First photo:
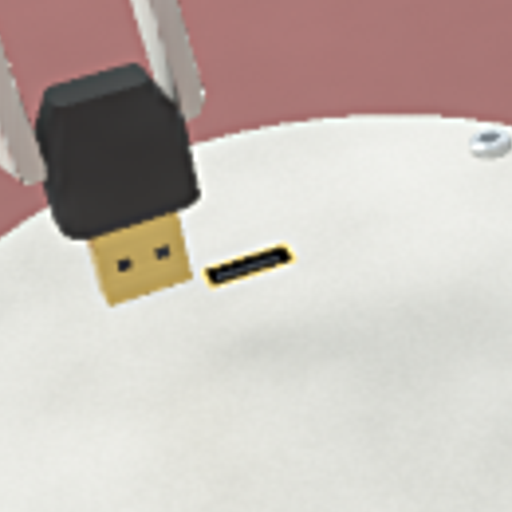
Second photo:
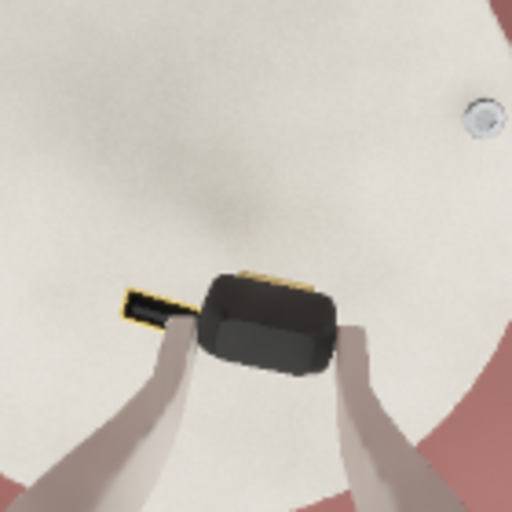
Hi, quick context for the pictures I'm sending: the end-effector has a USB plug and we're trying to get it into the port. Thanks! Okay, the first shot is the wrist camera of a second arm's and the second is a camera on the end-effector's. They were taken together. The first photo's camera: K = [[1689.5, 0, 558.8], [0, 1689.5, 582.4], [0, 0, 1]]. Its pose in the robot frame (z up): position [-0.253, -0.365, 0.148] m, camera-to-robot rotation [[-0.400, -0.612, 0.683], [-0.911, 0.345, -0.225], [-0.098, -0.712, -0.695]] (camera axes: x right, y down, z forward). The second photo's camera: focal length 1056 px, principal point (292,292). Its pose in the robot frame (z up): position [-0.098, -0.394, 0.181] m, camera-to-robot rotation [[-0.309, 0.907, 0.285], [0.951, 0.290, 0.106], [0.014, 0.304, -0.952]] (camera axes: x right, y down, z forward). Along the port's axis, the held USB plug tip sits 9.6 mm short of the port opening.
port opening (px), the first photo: (248,265)
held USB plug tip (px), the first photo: (146,286)
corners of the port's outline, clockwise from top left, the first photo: (203,270), (284,244), (294,261), (212,287)
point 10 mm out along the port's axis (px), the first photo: (233,206)
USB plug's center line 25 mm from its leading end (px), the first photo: (105,119)
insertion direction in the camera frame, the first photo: [0.10, 0.71, 0.70]
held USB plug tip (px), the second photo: (274,290)
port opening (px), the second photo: (161,313)
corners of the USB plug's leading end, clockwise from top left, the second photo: (239,269), (314,284), (308,311), (233,296)
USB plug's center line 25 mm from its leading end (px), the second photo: (266,336)
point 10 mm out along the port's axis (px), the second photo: (154,334)
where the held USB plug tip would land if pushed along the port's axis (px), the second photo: (274,273)
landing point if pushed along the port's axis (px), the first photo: (165,343)
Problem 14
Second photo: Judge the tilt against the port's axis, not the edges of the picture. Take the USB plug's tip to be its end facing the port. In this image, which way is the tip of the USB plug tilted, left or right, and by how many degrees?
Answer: Right, 3 degrees
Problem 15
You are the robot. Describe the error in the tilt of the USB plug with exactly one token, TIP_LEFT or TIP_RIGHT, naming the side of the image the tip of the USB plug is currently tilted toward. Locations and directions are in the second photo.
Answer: TIP_RIGHT
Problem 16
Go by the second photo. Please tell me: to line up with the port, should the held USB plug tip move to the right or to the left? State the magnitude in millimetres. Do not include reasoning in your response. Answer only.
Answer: left, 17.3 mm
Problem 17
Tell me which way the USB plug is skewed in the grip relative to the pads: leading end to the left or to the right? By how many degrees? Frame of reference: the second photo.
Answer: right, 1°
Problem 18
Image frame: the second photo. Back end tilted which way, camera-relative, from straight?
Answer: Toward the camera.
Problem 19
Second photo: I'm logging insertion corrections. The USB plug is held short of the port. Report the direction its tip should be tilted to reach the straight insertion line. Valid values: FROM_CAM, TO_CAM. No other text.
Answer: TO_CAM
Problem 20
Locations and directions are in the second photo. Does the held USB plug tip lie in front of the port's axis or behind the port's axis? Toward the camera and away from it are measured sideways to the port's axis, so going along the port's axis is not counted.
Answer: in front
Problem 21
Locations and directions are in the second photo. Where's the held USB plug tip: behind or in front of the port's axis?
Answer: in front
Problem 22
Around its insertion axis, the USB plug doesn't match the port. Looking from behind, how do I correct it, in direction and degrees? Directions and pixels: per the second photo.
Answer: Clockwise by 6°
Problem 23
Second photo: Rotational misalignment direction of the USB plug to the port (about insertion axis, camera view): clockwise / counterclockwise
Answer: counterclockwise
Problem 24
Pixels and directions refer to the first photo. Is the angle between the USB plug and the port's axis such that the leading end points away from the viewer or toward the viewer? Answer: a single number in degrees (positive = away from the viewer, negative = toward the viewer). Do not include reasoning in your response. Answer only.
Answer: +2
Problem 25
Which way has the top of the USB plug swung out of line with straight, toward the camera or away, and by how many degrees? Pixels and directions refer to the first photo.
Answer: Toward the camera, 2°
